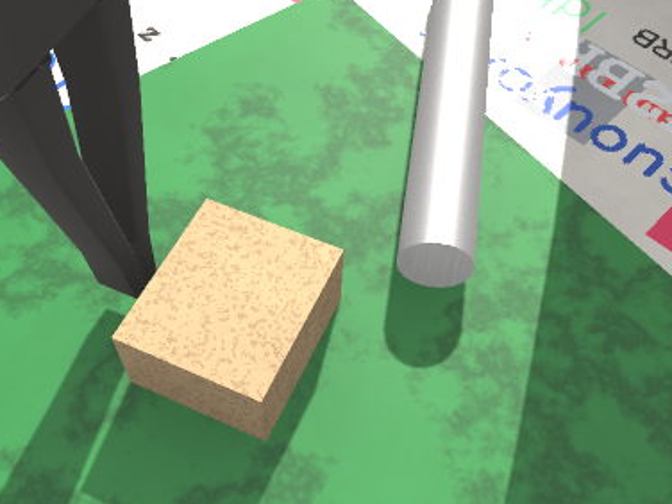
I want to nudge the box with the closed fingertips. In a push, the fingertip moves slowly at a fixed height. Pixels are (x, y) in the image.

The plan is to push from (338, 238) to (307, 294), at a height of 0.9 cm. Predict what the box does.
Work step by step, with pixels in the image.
In the image, it goes mostly down.
The center of mass is at (235, 316). Projected to the push's height, it's at (237, 326).
The push's line passes right of the center of mass.
Pushing down, right of the center of mass, turns it clockwise.
Answer: It slides, and turns clockwise by about 10° (seen from above).
